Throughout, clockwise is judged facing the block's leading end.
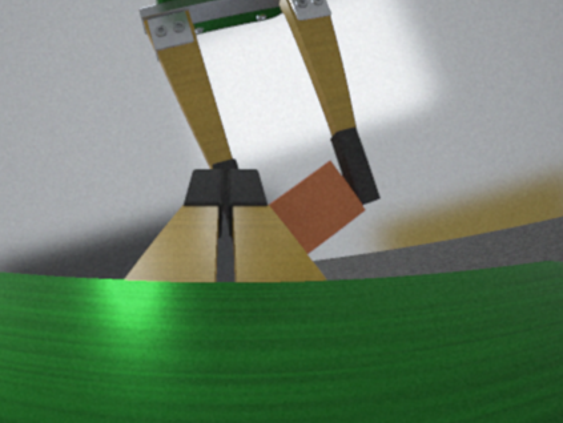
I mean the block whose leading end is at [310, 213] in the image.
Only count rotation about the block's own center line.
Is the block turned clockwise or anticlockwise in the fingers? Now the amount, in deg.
anticlockwise, 19 degrees
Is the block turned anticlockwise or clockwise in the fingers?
anticlockwise
